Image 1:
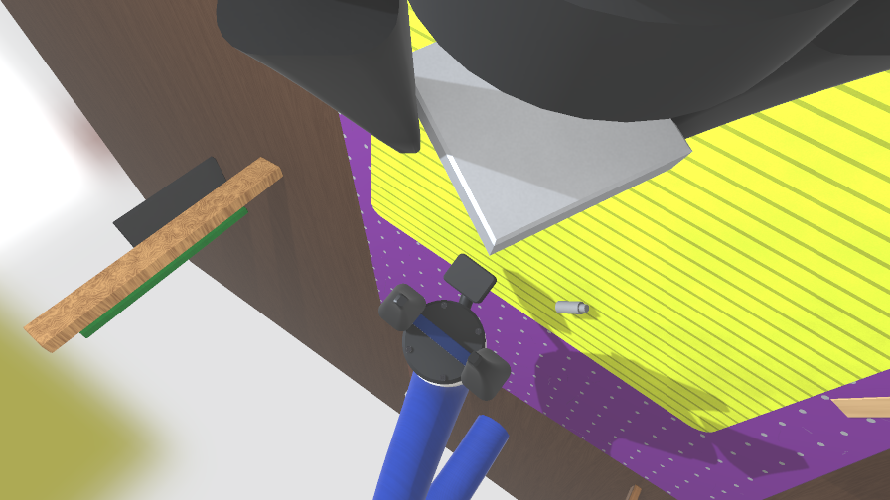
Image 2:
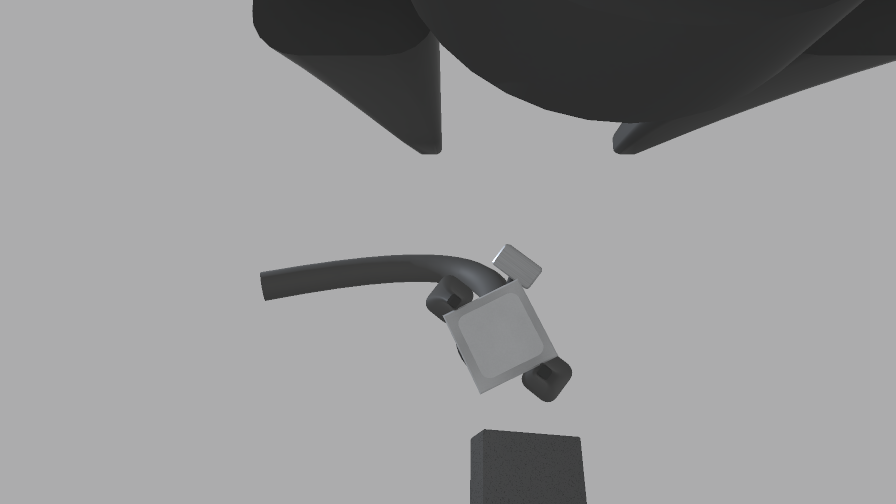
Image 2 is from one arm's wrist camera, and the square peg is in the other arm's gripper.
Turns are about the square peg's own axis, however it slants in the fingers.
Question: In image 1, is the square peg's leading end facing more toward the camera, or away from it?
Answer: away
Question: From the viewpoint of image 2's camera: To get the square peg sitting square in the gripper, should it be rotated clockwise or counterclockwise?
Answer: counterclockwise
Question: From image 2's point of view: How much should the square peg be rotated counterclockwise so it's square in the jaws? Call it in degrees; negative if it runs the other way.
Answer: 25.8
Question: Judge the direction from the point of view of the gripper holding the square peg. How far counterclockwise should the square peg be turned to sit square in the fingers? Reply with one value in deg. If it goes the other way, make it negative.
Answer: -25.8
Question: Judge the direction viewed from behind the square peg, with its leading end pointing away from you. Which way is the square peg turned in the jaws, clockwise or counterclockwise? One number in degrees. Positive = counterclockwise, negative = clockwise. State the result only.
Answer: 25.8
